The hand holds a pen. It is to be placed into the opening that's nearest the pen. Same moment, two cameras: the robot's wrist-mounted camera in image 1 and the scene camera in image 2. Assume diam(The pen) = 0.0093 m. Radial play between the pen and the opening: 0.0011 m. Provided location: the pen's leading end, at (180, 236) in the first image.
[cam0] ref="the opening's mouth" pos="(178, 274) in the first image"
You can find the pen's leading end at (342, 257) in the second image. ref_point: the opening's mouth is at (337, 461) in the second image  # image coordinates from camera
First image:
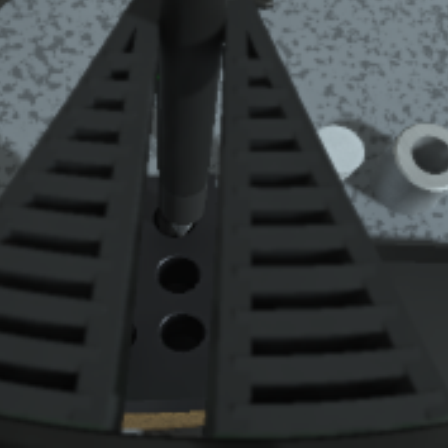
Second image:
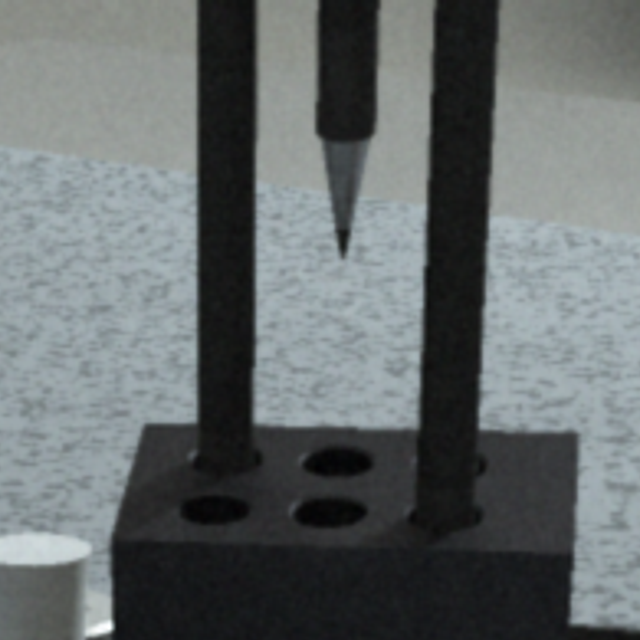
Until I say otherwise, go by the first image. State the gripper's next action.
It's lined up and straight, so push it straight in.
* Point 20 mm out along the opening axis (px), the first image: (179, 253)
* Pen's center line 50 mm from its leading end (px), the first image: (185, 150)
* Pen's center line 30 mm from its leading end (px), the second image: (347, 70)
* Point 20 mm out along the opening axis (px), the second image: (340, 346)
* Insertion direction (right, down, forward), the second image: [0.07, 0.82, 0.57]
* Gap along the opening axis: 35 mm
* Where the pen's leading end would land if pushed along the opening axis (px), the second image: (338, 460)
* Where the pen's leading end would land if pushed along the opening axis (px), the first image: (178, 274)
